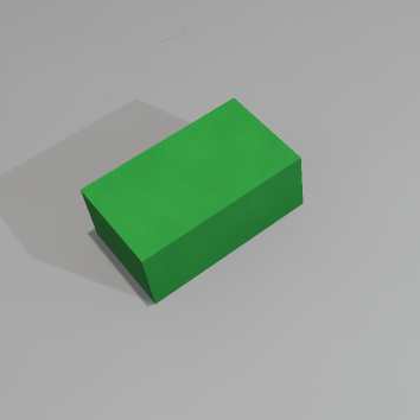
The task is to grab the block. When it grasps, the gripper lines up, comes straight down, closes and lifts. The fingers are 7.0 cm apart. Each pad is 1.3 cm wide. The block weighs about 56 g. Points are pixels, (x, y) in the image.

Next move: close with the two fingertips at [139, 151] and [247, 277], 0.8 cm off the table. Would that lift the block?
Yes
